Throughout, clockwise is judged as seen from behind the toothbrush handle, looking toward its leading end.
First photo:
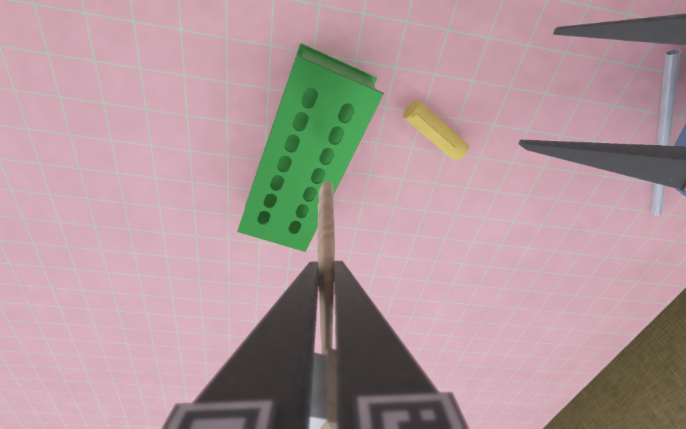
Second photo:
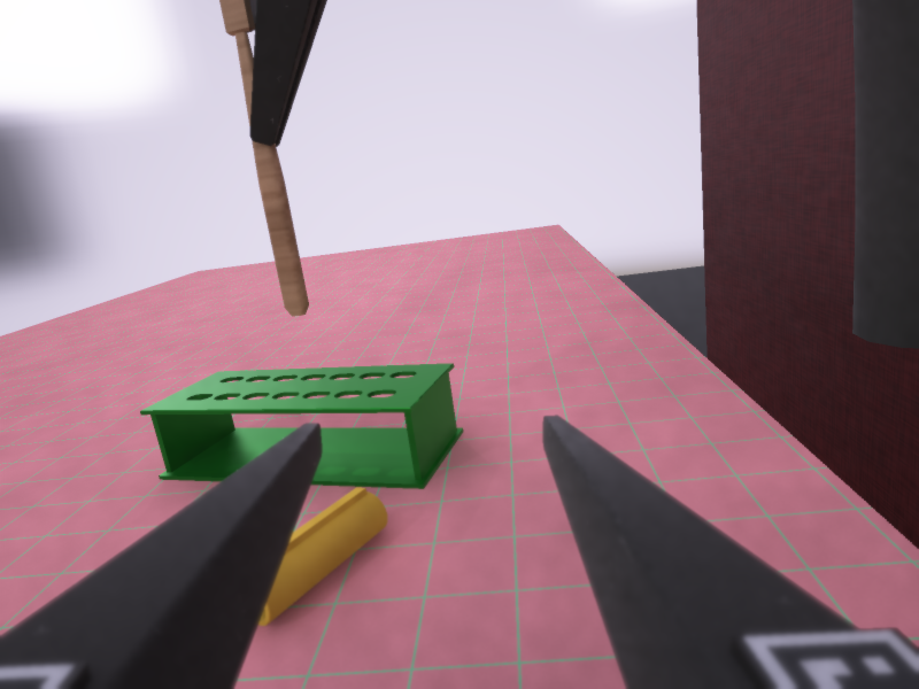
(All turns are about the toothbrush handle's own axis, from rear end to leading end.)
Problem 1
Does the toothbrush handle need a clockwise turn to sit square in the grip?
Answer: no

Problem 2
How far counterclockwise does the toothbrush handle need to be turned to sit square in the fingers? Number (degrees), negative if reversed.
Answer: 24.1
